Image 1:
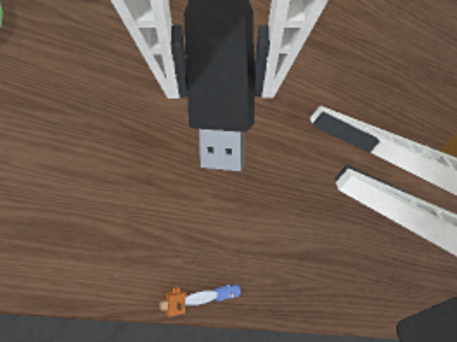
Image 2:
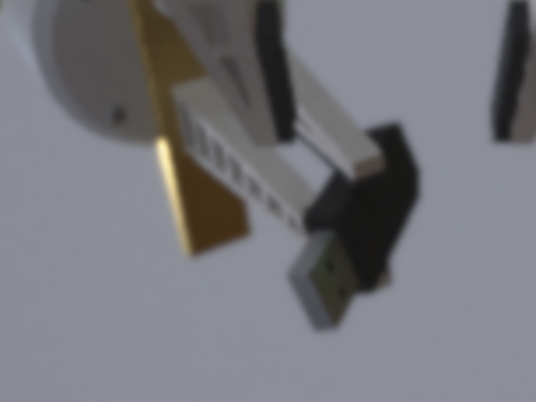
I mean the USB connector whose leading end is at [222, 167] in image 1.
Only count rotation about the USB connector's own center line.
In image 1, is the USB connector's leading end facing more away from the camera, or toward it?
Away
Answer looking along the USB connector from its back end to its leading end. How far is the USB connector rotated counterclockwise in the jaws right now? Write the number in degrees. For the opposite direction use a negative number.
-18
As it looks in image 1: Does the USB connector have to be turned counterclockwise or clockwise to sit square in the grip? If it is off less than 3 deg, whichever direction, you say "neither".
Counterclockwise
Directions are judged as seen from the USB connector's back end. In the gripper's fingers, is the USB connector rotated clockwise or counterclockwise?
Clockwise
